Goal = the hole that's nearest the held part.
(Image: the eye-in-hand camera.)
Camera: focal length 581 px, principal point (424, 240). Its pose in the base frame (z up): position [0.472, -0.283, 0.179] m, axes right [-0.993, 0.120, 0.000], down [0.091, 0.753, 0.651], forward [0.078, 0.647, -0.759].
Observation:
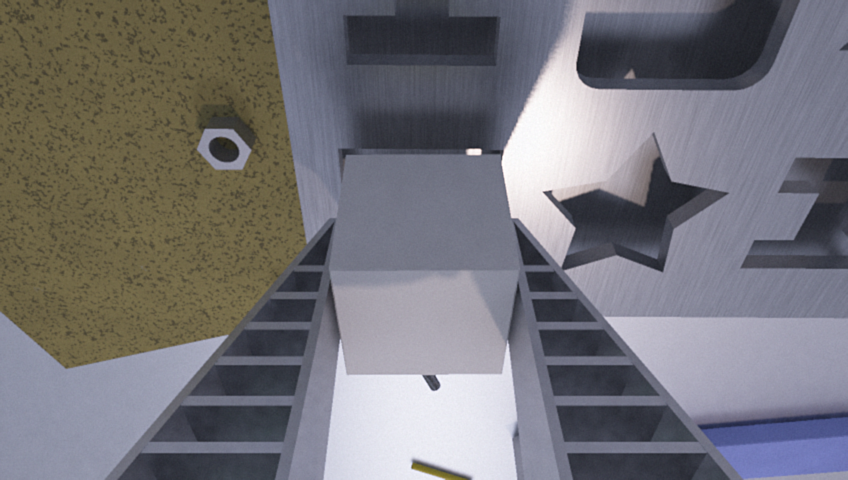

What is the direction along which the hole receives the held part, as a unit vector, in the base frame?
[0.00, 0.00, -1.00]

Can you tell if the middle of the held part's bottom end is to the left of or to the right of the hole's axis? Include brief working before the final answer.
Leading end at (423, 211), hole at (420, 214)
Gap along the axis ≈ 10.1 mm
Pushed straight in, it lands at (423, 189)
Its miss has a component of 2.9 px to the right
Scale that way ≈ 3.46 px/mm
Offset = 2.9 / 3.46 = 0.8 mm
Answer: Right

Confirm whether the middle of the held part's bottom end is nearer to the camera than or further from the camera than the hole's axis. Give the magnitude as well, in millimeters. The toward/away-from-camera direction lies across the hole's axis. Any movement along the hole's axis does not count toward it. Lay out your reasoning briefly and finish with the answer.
Leading end at (423, 211), hole at (420, 214)
Gap along the axis ≈ 10.1 mm
Pushed straight in, it lands at (423, 189)
Its miss has a component of 24.8 px nearer to the camera
Scale that way ≈ 2.77 px/mm
Offset = 24.8 / 2.77 = 9.0 mm
Answer: Nearer, 9.0 mm

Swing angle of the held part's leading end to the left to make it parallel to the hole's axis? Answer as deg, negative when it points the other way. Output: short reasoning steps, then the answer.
Leading end at (423, 211)
30 mm back along its center line: (424, 296)
If it were straight, that would be at (423, 291)
The difference has a component of 0.8 px to the right
At about 4.29 px/mm, that's 0.8 / 4.29 = 0.2 mm
Its tail end leans asin(0.2 / 30) = 0° that way
Answer: 0

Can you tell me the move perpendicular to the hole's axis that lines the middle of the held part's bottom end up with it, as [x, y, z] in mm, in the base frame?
[2.0, 8.8, 0.0]

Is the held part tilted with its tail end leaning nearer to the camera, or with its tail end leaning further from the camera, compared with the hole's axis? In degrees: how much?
Further, 4°

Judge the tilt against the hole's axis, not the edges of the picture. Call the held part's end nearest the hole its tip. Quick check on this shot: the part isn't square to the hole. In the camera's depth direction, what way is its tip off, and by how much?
Toward the camera, 4°

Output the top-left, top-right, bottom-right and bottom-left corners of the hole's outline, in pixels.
(337, 148), (503, 149), (490, 270), (349, 269)

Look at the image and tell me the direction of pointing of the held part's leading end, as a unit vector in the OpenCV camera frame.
[-0.01, -0.70, 0.72]
